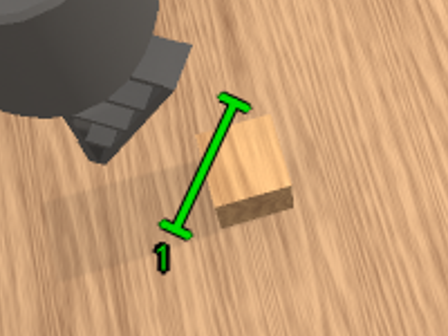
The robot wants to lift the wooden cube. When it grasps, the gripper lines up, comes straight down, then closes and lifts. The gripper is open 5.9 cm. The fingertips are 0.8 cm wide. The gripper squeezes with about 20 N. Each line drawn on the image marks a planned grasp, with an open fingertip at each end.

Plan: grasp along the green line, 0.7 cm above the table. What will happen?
It slips out as the fingers close.
